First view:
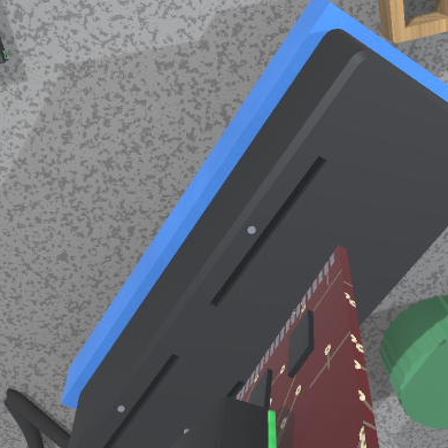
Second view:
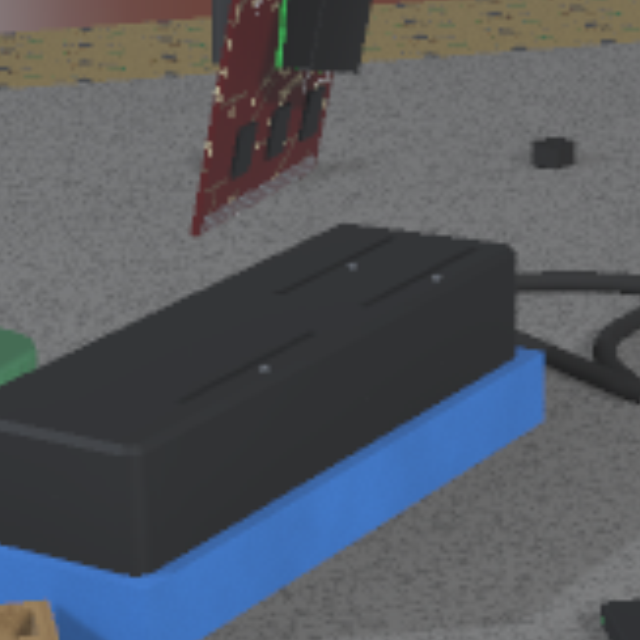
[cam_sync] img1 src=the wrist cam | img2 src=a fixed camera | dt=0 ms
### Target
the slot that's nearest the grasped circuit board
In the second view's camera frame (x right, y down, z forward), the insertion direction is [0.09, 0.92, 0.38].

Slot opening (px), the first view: (264, 236)
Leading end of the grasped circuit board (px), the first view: (276, 343)
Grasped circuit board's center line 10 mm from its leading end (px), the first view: (273, 376)
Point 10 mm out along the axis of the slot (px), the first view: (270, 259)
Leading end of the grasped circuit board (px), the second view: (254, 201)
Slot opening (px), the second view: (248, 366)
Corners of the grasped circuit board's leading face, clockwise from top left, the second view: (191, 234), (306, 168), (313, 170), (197, 237)
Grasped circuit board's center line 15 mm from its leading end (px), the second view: (267, 133)
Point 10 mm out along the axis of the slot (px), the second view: (246, 320)
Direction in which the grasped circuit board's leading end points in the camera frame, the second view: [-0.10, 0.84, 0.53]
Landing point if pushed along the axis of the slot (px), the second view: (260, 360)
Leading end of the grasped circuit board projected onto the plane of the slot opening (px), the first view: (255, 247)
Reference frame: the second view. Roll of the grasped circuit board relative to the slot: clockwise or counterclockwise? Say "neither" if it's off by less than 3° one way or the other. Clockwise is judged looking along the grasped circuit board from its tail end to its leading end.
Counterclockwise
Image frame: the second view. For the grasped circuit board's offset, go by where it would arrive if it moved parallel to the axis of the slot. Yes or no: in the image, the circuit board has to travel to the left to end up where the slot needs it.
Yes
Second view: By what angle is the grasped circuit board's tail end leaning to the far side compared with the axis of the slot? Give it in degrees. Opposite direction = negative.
-9
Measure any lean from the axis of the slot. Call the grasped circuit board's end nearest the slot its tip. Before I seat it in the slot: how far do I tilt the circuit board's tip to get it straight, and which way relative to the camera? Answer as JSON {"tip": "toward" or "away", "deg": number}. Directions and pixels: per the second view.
{"tip": "toward", "deg": 9}
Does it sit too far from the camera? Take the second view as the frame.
Yes.
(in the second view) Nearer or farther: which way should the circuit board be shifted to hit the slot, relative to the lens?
Nearer
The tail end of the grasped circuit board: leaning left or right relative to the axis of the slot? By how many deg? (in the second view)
12° right
